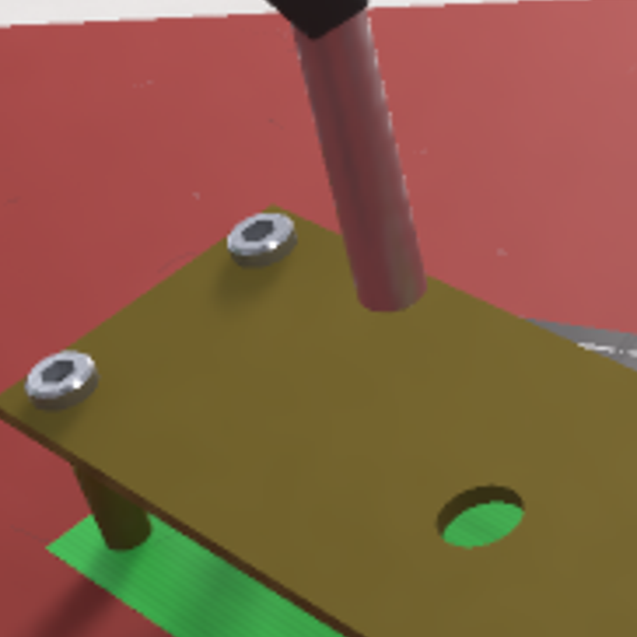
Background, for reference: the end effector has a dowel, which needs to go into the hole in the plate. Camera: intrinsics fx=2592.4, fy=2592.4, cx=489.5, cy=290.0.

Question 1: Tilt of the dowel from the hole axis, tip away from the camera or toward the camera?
Away

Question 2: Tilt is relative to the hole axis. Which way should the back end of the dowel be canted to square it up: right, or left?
It should be canted left.

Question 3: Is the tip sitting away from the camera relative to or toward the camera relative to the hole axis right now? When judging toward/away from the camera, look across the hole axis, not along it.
Toward

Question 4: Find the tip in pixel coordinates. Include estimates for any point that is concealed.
(393, 293)

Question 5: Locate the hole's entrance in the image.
(479, 515)

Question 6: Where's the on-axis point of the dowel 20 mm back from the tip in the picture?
(343, 81)

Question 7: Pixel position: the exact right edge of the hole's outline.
(522, 501)

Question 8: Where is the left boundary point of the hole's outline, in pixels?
(436, 530)

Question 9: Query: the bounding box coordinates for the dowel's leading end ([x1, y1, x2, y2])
[358, 271, 428, 315]

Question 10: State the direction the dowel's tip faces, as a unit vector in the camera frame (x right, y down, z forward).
[0.16, 0.78, 0.60]

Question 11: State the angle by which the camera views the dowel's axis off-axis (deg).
53°

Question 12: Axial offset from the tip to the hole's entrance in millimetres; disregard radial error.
25.8 mm
